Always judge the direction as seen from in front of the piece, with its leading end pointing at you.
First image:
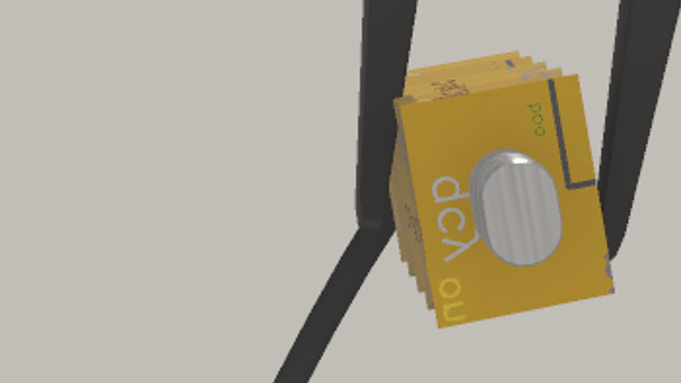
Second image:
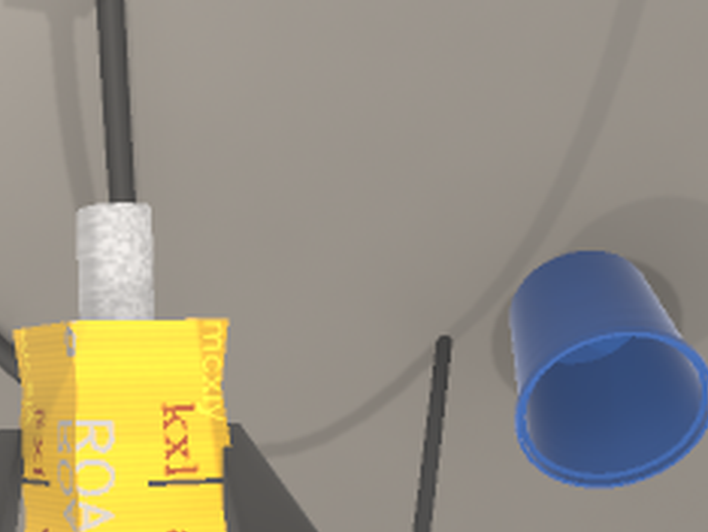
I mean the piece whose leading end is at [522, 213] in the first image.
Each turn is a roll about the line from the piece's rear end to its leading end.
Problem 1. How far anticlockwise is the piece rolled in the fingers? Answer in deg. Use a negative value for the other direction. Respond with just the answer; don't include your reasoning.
19.3
